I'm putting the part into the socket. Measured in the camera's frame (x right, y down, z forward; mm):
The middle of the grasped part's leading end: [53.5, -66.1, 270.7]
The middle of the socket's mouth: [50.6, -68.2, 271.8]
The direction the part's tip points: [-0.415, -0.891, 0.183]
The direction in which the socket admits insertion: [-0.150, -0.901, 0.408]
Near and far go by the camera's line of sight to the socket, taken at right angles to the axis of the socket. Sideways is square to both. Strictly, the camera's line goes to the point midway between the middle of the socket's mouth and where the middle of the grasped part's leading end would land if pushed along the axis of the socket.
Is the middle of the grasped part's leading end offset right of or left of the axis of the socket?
Right
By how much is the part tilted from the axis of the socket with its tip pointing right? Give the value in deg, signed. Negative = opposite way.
-11
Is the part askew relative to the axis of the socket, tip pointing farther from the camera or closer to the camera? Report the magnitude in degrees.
Closer, 17°
